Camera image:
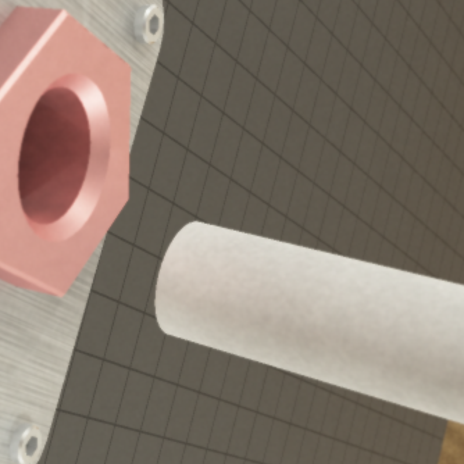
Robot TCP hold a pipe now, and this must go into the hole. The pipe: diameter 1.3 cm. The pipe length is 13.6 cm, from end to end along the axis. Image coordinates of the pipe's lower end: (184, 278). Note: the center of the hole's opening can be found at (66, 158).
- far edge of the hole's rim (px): (100, 166)
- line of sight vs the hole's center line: 59°
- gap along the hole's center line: 1 mm
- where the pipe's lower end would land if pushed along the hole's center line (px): (172, 275)
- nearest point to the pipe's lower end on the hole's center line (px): (79, 160)
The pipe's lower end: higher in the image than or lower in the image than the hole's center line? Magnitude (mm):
lower, 10 mm
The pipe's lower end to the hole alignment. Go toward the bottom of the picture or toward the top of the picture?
up
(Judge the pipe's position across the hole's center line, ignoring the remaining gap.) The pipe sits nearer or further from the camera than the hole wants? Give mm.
Further, 27 mm.
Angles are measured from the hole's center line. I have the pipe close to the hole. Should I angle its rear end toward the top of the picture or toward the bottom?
Top
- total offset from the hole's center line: 29 mm
